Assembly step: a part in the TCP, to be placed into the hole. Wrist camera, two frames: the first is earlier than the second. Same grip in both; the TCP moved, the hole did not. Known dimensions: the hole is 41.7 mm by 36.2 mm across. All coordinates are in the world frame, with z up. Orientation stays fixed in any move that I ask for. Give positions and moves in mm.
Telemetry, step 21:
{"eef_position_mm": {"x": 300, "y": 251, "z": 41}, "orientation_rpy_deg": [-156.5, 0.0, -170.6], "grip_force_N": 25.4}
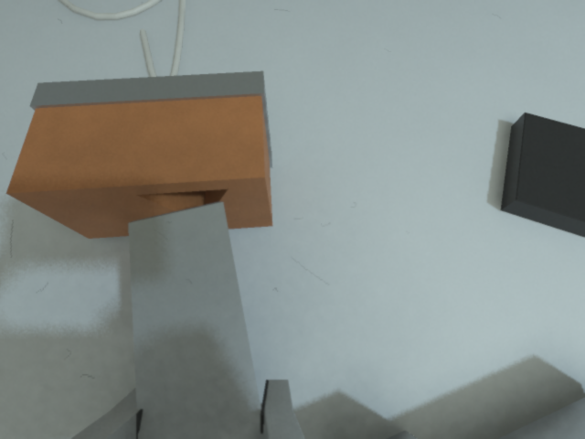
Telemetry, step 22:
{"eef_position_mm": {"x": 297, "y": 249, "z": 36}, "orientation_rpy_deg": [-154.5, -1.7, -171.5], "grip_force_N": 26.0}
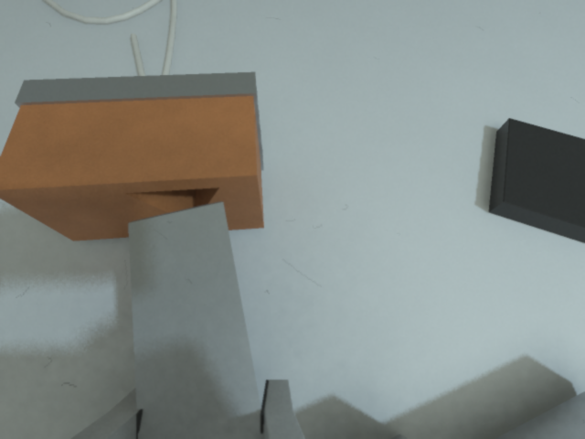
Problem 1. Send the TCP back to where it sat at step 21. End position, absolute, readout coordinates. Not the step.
{"x": 300, "y": 251, "z": 41}
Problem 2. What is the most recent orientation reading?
[-154.5, -1.7, -171.5]
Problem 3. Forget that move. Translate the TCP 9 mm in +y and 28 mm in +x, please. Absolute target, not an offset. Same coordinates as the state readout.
{"x": 325, "y": 258, "z": 36}
